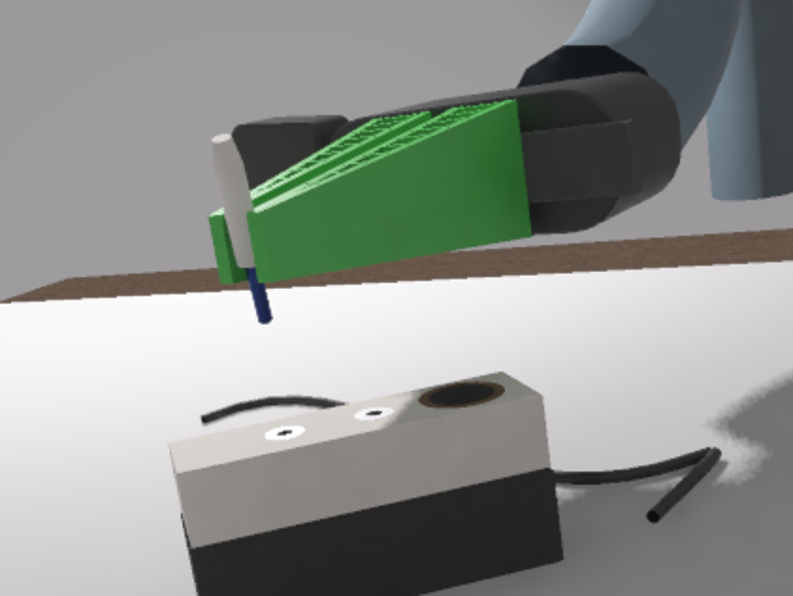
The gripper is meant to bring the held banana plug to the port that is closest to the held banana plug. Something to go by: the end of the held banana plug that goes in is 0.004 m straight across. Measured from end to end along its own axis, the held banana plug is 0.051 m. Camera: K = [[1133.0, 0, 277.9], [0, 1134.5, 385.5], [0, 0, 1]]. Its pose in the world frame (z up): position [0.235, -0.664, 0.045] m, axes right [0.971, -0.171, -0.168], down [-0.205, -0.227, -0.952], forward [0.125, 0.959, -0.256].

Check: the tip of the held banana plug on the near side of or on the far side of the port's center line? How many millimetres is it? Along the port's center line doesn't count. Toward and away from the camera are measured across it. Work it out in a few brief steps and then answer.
Bottom at (266, 321), port at (284, 432)
Gap along the axis ≈ 30.6 mm
Pushed straight in, it lands at (285, 433)
Its miss has a component of 0.2 px to the near side
Scale that way ≈ 1.12 px/mm
Offset = 0.2 / 1.12 = 0.2 mm
So: Near side, 0.2 mm

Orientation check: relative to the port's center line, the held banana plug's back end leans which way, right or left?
Left

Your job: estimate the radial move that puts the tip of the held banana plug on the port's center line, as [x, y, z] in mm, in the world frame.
[-0.2, 0.2, 0.0]

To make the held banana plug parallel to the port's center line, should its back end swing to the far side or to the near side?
Far side
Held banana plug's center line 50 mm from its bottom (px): (222, 141)
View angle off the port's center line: 73°
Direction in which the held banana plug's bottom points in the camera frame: [0.20, 0.82, 0.54]
